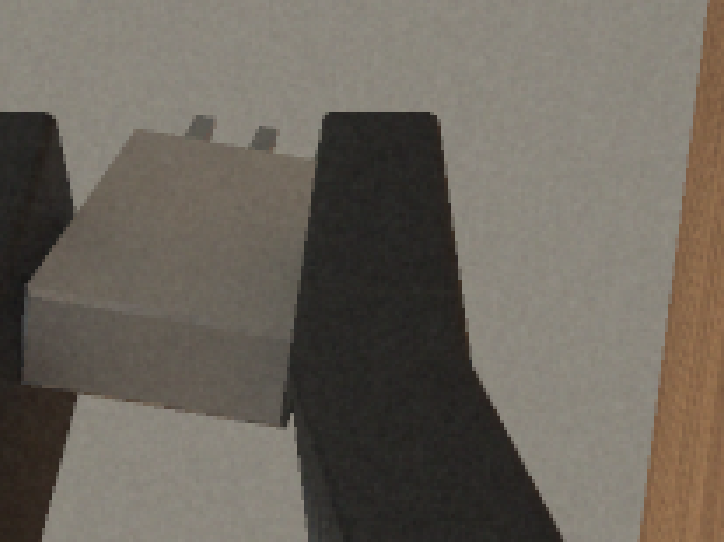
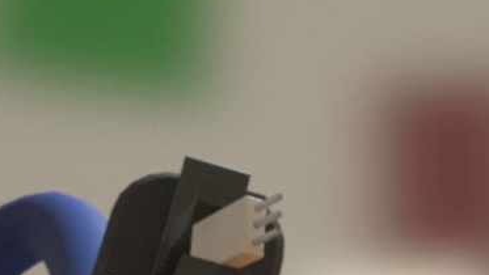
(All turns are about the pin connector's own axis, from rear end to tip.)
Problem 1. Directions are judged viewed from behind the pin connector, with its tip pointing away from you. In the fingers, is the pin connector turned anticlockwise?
no
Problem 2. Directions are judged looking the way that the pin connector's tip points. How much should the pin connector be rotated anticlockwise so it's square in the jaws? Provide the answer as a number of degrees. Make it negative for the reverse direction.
+10
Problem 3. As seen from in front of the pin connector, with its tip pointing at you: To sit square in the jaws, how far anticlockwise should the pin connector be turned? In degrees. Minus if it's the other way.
-10
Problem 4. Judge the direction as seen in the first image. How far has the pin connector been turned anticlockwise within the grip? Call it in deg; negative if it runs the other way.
-10
